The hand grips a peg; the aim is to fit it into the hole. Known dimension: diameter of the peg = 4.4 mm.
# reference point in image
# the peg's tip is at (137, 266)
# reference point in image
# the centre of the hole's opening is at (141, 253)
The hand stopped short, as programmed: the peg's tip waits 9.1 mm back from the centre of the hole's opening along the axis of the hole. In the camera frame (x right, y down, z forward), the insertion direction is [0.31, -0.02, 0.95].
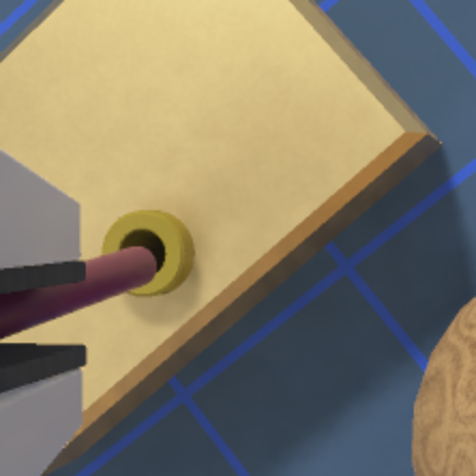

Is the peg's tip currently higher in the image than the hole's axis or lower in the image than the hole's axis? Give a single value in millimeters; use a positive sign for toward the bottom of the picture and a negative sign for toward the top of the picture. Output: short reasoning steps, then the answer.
Tip at (137, 266), hole at (141, 253)
Gap along the axis ≈ 9.1 mm
Pushed straight in, it lands at (162, 263)
Its miss has a component of 11.5 px toward the bottom of the picture
Scale that way ≈ 8.8 px/mm
Offset = 11.5 / 8.8 = 1.3 mm
Final answer: 1.3
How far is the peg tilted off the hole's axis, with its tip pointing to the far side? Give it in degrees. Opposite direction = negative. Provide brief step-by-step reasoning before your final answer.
If it were straight, the peg would be seen about 18° from end-on
It's seen about 22° from end-on
Its back end leans 22 - 18 = 4° to the far side, so its tip points to the near side
Final answer: -4
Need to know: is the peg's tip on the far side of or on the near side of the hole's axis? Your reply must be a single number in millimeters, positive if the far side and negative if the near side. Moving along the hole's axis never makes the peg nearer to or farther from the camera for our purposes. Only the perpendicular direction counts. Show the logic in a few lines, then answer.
Tip at (137, 266), hole at (141, 253)
Gap along the axis ≈ 9.1 mm
Pushed straight in, it lands at (162, 263)
Its miss has a component of 19.0 px to the near side
Scale that way ≈ 8.4 px/mm
Offset = 19.0 / 8.4 = 2.3 mm
Final answer: -2.3
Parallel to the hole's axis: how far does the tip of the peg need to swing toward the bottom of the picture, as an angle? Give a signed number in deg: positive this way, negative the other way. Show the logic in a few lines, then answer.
Tip at (137, 266)
20 mm back along its center line: (58, 292)
If it were straight, that would be at (70, 274)
The difference has a component of 16.7 px toward the bottom of the picture
At about 10.91 px/mm, that's 16.7 / 10.91 = 1.5 mm
Its back end leans asin(1.5 / 20) = 4° that way, so its tip points toward the top of the picture
Final answer: 4
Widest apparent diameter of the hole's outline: 48 px
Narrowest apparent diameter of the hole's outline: 46 px
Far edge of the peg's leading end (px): (118, 268)
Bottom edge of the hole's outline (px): (144, 278)
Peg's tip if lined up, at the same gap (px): (116, 256)
